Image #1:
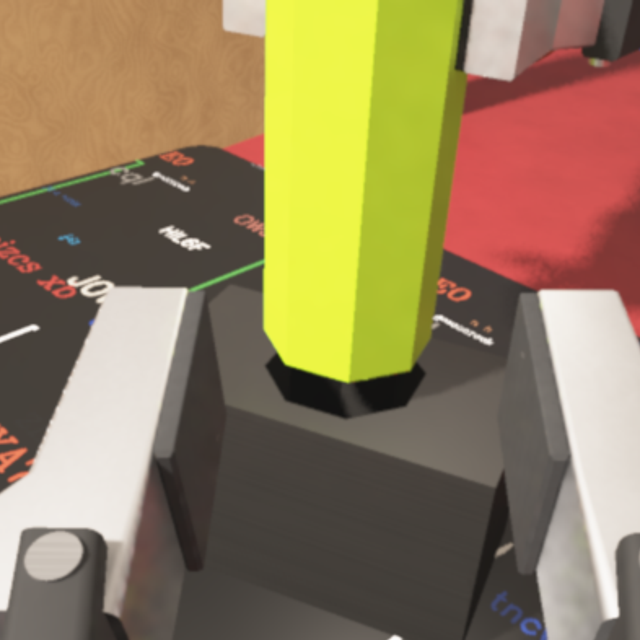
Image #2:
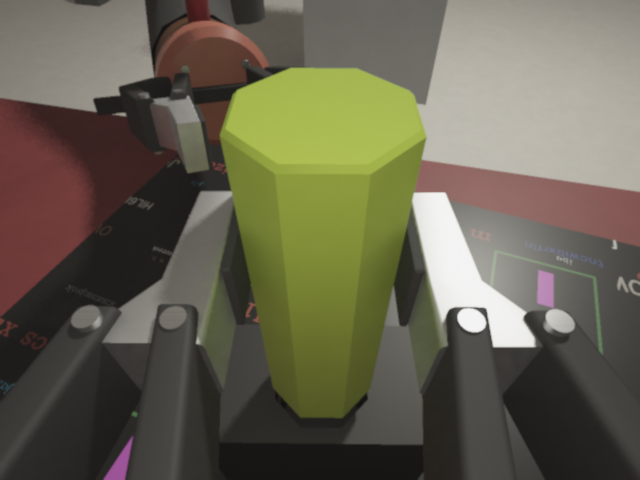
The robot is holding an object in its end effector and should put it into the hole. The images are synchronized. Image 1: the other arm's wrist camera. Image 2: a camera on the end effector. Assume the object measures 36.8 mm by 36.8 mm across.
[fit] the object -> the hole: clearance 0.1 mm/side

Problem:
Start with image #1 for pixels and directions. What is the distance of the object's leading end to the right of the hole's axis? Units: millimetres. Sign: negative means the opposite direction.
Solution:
0
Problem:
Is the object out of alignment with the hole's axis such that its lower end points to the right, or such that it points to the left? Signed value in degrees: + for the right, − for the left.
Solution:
0
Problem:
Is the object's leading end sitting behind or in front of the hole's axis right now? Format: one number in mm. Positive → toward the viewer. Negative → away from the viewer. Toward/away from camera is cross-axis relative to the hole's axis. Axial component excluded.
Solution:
0
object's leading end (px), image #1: [347, 337]
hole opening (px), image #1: [345, 369]
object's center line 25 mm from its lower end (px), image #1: [354, 243]
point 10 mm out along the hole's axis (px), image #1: [348, 335]
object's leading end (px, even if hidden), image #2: [321, 370]
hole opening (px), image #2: [321, 380]
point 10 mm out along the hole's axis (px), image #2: [321, 369]
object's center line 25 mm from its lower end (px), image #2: [321, 338]
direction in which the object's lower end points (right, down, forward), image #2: [0.00, 0.68, 0.73]
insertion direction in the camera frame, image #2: [0.00, 0.68, 0.73]
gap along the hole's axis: 9 mm
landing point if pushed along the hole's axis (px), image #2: [321, 380]
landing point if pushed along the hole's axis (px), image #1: [345, 369]
